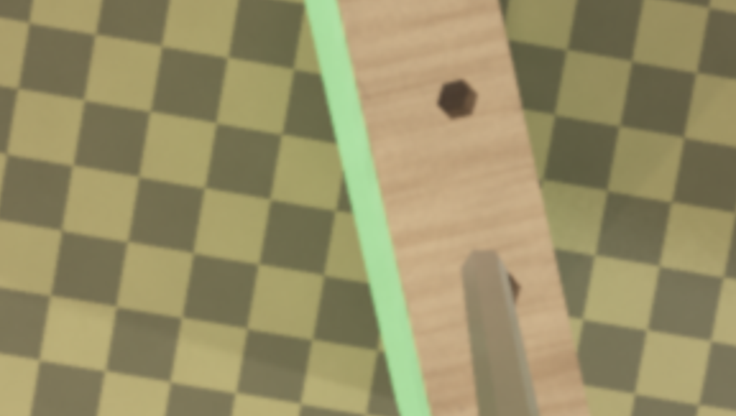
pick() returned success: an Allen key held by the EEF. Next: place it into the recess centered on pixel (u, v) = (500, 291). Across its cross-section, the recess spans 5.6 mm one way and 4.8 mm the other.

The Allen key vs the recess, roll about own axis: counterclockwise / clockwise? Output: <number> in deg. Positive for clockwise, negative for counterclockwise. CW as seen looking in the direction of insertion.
+12
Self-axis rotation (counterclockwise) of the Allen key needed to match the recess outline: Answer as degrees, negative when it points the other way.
+12
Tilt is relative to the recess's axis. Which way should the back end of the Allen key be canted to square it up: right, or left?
It should be canted right.
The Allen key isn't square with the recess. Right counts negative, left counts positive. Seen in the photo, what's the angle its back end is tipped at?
8°
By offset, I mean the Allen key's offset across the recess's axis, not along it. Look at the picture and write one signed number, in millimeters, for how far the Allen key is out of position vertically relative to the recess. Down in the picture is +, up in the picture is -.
-7.8 mm
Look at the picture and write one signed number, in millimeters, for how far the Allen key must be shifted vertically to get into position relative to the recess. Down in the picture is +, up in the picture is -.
+7.8 mm
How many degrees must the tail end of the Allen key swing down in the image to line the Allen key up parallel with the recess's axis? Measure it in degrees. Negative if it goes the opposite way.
-5
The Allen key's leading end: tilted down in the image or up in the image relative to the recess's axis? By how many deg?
up, 5°
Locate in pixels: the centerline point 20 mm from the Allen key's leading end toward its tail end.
(497, 348)
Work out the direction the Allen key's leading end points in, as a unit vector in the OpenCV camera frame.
[0.11, -0.13, 0.98]
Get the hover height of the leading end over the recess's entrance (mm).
15.7 mm
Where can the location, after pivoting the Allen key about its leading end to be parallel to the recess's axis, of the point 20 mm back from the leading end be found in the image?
(525, 329)
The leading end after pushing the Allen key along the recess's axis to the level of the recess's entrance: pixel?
(458, 231)
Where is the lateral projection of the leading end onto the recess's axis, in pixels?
(530, 334)
